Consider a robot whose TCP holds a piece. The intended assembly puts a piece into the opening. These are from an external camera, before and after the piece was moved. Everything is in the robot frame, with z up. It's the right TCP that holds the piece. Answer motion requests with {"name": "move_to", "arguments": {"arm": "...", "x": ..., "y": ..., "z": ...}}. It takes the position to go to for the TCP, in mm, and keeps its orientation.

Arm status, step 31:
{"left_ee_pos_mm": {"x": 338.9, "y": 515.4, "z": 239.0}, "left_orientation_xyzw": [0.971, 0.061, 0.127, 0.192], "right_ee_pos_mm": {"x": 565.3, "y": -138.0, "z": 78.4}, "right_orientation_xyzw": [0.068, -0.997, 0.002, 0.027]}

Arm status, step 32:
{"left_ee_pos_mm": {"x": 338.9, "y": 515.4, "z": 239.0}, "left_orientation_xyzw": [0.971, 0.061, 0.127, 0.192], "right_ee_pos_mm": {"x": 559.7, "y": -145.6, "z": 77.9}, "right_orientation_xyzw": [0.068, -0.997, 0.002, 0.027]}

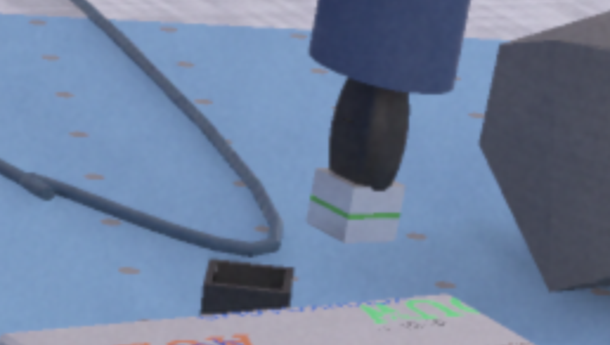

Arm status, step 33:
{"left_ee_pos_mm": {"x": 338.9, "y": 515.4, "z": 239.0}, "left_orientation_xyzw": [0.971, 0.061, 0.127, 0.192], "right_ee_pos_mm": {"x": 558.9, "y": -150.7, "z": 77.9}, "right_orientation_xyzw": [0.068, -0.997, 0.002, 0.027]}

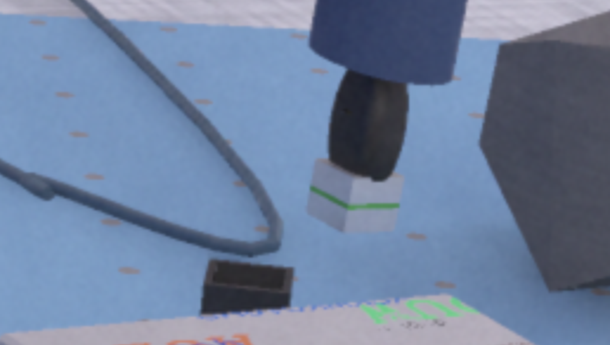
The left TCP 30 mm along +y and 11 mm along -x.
{"name": "move_to", "arguments": {"arm": "left", "x": 327.9, "y": 545.4, "z": 239.0}}
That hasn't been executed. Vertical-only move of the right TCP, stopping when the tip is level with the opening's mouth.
{"name": "move_to", "arguments": {"arm": "right", "x": 558.9, "y": -150.7, "z": 69.3}}
